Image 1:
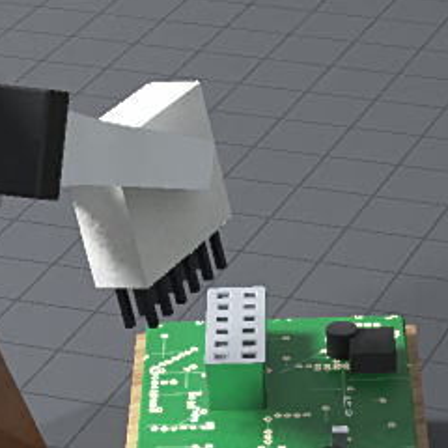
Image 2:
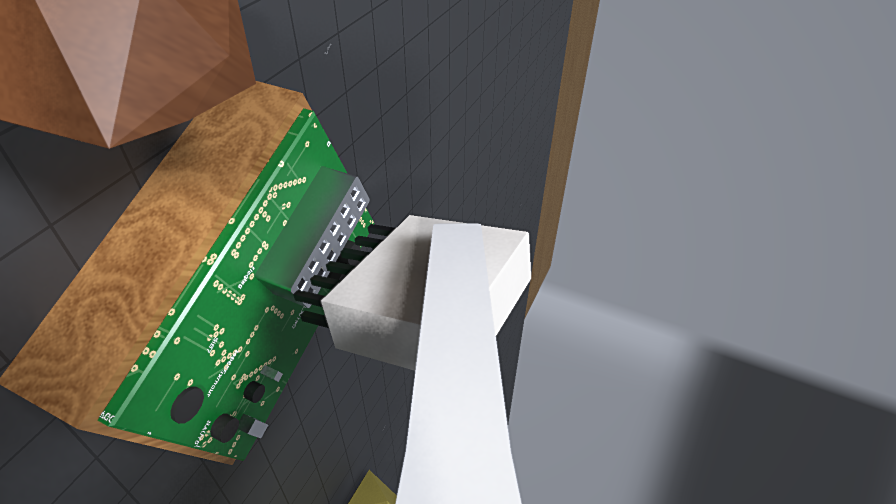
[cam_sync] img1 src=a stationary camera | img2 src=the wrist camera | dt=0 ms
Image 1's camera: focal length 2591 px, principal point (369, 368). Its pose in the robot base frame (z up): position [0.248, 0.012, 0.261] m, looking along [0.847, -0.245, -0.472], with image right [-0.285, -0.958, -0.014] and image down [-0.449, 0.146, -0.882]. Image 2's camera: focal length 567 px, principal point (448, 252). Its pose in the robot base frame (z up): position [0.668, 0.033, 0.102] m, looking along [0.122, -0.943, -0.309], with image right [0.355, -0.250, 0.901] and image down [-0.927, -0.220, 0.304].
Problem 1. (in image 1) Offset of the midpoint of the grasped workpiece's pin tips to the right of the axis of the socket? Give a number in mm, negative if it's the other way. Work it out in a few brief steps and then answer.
Leading end at (177, 296), socket at (235, 324)
Gap along the axis ≈ 10.5 mm
Pushed straight in, it lands at (180, 347)
Its miss has a component of 56.8 px to the left
Scale that way ≈ 5.3 px/mm
Offset = 56.8 / 5.3 = 10.7 mm
Final answer: -10.7
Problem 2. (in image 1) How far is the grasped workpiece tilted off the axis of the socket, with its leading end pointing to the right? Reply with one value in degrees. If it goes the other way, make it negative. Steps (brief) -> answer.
Leading end at (177, 296)
30 mm back along its center line: (138, 146)
If it were straight, that would be at (169, 147)
The difference has a component of 30.5 px to the left
At about 5.56 px/mm, that's 30.5 / 5.56 = 5.5 mm
Its tail end leans asin(5.5 / 30) = 11° that way, so its leading end points to the right
Final answer: 11
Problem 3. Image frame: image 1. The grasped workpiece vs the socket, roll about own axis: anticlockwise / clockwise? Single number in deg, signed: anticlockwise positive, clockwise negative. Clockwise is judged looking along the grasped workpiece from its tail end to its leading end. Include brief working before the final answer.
Across its leading end, its midline runs from (162, 296) to (192, 296)
Matched to the socket, that would run from (159, 300) to (194, 293)
So it's rolled about 28° clockwise
Final answer: -28
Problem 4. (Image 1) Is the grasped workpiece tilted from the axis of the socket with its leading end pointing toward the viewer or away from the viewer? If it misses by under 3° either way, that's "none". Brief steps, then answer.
If it were straight, the grasped workpiece would be seen about 64° from end-on
It's seen about 69° from end-on
Its tail end leans 69 - 64 = 5° away from the viewer, so its leading end points toward the viewer
Final answer: toward
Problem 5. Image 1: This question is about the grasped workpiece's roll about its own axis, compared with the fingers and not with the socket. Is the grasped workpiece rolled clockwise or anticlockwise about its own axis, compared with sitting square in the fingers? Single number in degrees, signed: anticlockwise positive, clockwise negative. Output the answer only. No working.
0
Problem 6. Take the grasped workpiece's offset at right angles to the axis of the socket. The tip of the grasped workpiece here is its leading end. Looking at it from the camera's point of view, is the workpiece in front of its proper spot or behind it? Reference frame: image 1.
front
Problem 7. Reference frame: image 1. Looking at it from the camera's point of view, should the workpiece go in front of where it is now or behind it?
behind
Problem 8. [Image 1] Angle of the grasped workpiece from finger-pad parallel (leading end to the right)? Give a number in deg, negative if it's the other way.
7
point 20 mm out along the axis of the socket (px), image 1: (231, 228)
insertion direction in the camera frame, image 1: [0.01, 0.88, 0.47]
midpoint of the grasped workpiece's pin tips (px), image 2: (338, 269)
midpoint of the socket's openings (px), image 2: (333, 241)
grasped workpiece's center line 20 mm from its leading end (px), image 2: (421, 286)
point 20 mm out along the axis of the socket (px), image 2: (407, 268)
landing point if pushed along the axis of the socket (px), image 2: (297, 253)
